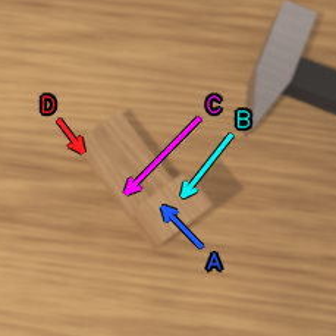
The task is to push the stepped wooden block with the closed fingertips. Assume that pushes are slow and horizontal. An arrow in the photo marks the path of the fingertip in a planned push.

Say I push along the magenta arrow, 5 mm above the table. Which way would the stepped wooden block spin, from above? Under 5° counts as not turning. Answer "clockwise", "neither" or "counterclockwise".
counterclockwise
